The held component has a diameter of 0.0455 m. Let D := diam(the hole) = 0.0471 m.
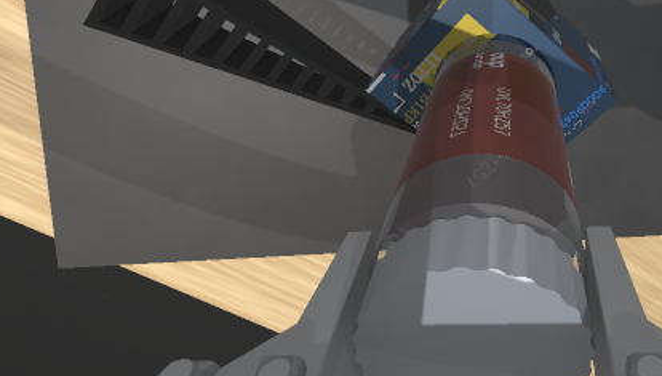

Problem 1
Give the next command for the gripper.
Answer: It's lined up and straight, so slide it straight in.
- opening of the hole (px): (494, 92)
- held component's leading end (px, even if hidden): (494, 95)
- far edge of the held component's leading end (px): (490, 141)
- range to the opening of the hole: 17.8 cm
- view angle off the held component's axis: 27 degrees
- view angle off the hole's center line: 27 degrees
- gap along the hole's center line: 2.6 mm
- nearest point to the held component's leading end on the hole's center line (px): (494, 95)
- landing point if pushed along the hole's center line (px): (494, 92)
